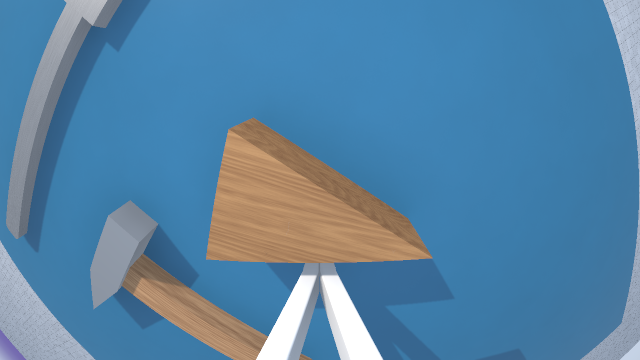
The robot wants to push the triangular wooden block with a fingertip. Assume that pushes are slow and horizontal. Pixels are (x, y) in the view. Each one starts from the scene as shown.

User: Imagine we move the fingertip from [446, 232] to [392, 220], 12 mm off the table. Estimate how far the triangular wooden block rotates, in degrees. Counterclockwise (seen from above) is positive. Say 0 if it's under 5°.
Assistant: 0

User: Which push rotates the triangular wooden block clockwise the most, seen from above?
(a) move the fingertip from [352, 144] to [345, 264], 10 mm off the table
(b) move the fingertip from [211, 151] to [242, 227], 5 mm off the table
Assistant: (a)

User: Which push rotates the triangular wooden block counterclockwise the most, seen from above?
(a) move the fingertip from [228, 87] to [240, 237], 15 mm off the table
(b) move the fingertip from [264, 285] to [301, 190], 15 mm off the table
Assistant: (a)

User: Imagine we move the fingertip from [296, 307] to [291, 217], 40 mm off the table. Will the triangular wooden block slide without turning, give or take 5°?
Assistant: Yes.
